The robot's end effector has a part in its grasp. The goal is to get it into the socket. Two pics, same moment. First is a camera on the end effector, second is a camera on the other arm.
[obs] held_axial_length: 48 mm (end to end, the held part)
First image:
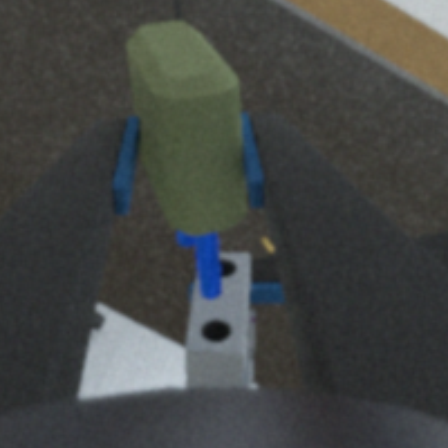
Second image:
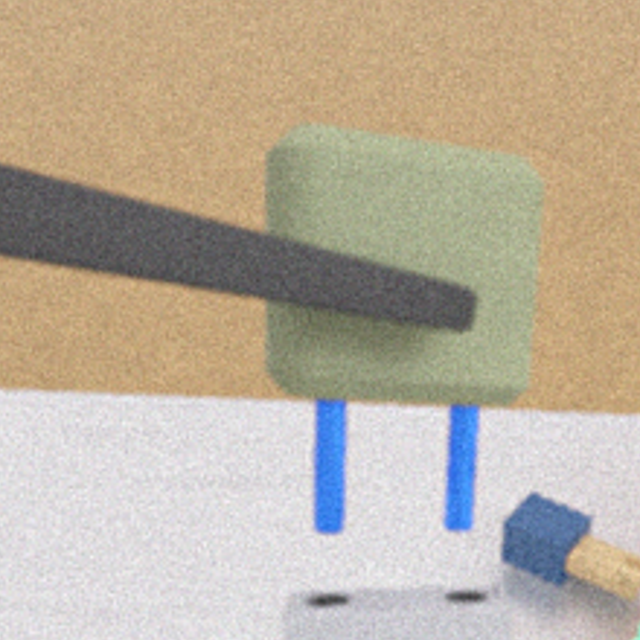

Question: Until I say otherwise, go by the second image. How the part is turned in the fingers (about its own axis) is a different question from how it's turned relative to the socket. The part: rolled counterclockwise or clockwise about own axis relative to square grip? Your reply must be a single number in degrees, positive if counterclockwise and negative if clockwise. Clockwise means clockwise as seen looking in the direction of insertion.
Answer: 13.5

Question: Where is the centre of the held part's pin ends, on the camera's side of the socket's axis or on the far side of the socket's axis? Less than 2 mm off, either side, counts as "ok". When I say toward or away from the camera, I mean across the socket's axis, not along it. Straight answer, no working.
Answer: Far side

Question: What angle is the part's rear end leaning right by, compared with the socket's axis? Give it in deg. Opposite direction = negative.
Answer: 4.1

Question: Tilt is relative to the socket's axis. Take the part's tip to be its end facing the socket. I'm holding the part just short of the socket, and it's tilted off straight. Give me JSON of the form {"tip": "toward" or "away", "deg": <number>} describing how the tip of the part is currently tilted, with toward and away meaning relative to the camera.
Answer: {"tip": "toward", "deg": 3.8}

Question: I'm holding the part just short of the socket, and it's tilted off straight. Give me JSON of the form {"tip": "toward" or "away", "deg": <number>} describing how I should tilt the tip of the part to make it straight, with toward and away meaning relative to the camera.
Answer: {"tip": "away", "deg": 3.8}

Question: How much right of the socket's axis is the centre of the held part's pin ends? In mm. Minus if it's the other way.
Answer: 0

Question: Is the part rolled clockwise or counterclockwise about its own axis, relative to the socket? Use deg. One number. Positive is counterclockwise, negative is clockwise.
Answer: 20.4

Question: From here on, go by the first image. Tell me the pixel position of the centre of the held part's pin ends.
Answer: (199, 267)

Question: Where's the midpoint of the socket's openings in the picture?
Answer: (219, 297)

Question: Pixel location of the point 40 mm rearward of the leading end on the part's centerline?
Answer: (181, 88)

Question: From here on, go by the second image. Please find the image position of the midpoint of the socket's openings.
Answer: (397, 598)

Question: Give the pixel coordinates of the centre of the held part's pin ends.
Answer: (395, 531)

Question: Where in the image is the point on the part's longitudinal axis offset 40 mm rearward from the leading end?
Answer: (407, 217)

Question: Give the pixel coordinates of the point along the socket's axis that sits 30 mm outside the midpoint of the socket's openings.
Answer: (389, 371)

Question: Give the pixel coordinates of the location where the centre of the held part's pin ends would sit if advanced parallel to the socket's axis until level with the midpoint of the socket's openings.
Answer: (397, 589)

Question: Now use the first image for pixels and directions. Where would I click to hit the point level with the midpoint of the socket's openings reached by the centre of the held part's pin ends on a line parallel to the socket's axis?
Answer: (200, 297)
